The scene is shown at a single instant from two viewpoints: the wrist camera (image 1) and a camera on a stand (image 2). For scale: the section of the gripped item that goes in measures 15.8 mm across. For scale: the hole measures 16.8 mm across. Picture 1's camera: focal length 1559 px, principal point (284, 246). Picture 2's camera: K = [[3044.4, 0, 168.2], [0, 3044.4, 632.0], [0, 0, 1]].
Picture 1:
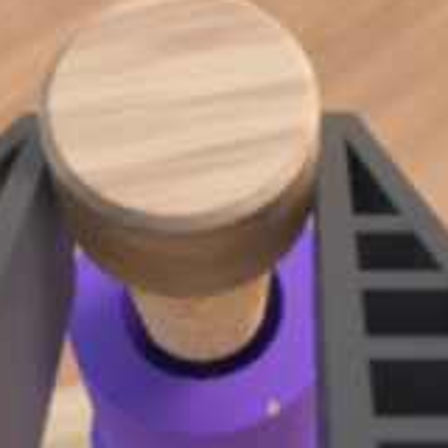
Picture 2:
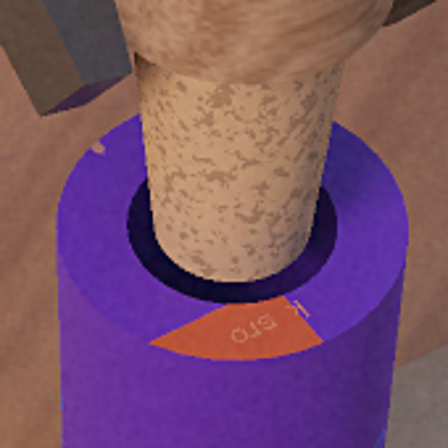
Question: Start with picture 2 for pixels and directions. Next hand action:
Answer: It's lined up and straight, so push it straight in.
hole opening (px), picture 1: (202, 303)
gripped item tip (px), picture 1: (202, 302)
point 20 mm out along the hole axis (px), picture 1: (192, 215)
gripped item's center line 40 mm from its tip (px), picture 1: (178, 101)
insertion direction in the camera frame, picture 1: [0.00, 0.43, 0.90]
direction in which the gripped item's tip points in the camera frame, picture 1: [0.00, 0.43, 0.90]
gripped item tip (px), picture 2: (232, 222)
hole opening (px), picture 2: (232, 223)
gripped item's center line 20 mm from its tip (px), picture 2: (240, 39)
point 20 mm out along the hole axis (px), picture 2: (240, 41)
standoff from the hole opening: 0.2 mm
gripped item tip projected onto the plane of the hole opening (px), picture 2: (232, 223)
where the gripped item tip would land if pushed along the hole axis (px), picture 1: (202, 303)
